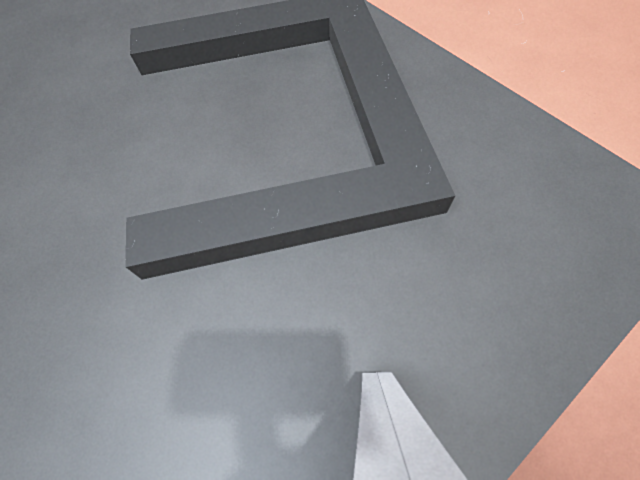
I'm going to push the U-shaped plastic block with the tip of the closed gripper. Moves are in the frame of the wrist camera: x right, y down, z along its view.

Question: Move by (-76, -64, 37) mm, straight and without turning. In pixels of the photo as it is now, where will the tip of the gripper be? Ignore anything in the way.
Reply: (197, 219)

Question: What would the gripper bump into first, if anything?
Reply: The U-shaped plastic block
